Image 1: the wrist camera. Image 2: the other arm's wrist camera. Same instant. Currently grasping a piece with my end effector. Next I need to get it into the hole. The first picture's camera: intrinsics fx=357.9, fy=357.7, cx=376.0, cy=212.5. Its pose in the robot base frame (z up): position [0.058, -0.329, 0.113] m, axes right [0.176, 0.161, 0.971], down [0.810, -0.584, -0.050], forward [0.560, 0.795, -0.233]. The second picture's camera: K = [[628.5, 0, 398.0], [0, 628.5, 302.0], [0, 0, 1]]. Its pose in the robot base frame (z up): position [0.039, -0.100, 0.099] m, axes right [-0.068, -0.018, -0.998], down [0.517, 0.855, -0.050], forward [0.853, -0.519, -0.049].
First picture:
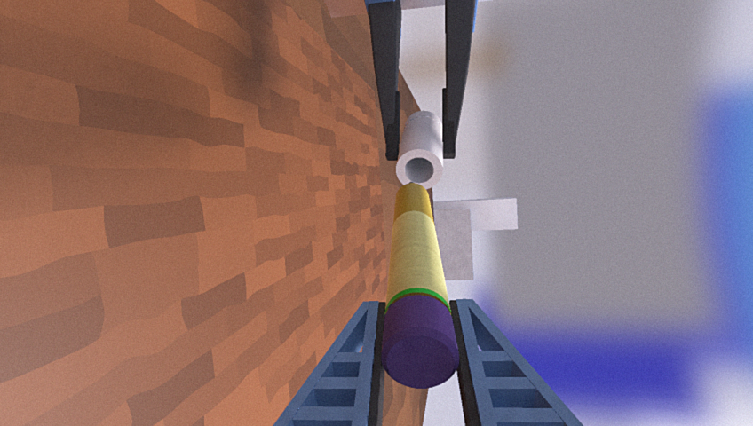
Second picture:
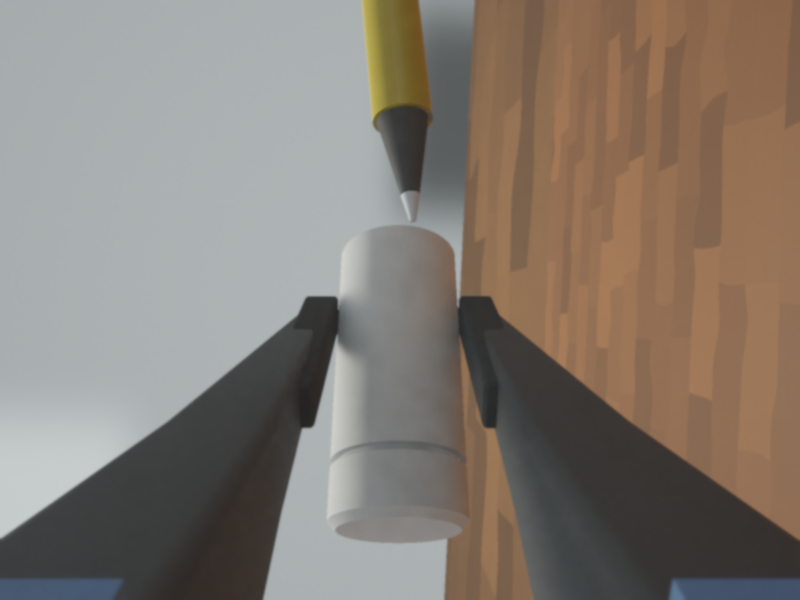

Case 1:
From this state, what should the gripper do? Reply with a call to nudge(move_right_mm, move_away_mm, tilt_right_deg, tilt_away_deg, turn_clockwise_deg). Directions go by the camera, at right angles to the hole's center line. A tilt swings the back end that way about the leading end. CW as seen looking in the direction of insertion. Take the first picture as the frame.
nudge(3.0, -1.1, -3, 16, 0)
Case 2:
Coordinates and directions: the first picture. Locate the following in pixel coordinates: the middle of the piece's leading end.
(411, 182)
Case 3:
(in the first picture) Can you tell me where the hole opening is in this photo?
(419, 170)
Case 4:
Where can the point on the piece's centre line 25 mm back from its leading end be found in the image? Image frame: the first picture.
(412, 199)
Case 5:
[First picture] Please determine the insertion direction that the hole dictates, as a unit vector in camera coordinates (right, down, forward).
[0.14, -0.58, 0.80]
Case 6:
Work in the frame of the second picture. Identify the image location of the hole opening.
(398, 260)
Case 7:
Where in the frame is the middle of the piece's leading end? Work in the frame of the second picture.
(413, 221)
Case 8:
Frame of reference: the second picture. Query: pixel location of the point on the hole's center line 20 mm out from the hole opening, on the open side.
(398, 185)
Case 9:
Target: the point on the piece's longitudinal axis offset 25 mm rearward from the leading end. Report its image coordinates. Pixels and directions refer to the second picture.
(402, 118)
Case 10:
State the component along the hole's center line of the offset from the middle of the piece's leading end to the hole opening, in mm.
10.5
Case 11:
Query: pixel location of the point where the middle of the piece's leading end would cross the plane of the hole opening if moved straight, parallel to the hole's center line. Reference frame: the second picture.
(413, 261)
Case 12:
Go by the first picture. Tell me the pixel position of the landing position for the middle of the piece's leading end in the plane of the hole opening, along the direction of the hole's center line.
(412, 171)
